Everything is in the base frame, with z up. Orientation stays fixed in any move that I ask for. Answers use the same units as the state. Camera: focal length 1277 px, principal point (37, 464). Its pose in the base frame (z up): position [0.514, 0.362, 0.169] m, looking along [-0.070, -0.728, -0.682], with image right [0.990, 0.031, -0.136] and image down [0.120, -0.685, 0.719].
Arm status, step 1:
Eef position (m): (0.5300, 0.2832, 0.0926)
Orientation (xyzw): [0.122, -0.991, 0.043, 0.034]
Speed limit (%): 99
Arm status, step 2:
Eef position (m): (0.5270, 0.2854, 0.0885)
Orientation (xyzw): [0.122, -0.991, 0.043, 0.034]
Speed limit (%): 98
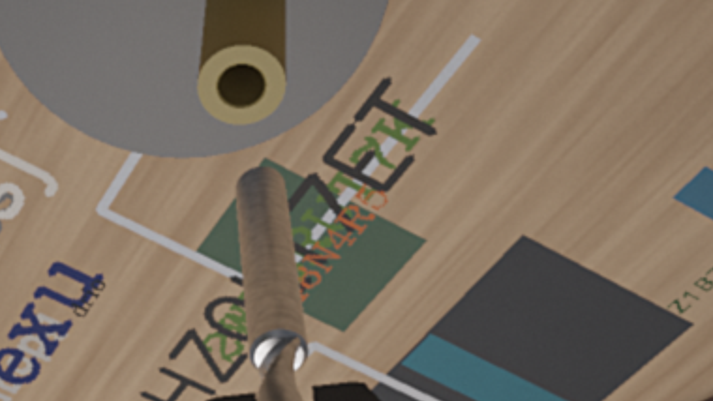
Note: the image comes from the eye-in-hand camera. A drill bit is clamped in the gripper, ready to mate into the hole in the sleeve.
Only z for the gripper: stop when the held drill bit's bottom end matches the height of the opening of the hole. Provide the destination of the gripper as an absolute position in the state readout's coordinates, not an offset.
(0.5270, 0.2854, 0.0699)

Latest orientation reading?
[0.122, -0.991, 0.043, 0.034]
